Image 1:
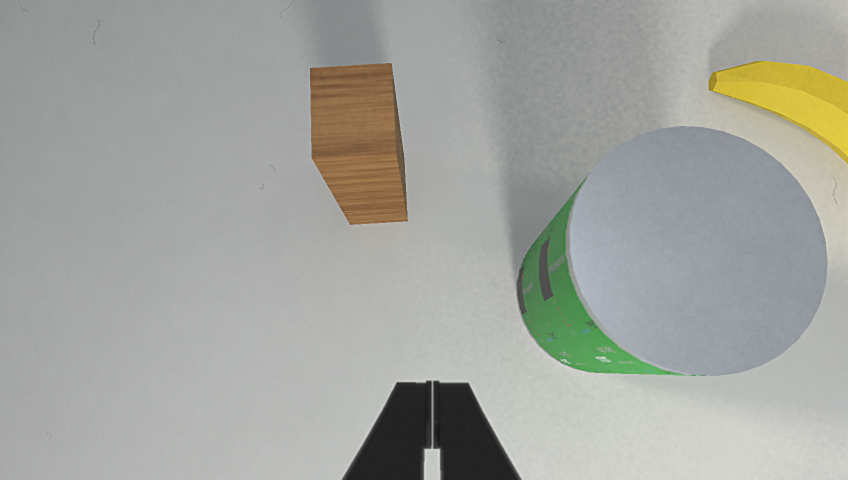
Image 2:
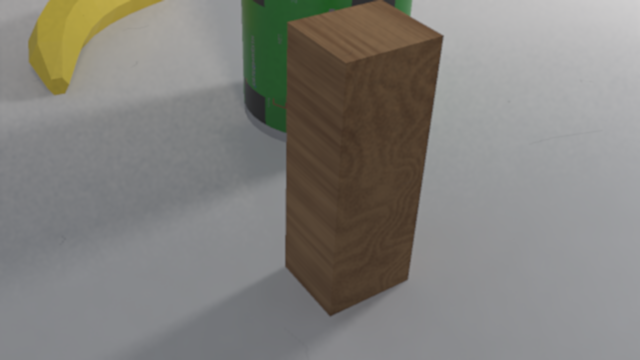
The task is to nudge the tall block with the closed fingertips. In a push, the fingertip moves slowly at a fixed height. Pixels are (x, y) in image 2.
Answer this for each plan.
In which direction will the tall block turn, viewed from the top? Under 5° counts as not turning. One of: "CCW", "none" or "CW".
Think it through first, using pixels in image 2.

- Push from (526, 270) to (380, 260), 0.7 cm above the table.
Center of mass: (354, 165)
The line of the push goes through the center of mass.
That leaves almost no lever to turn it.
Answer: none
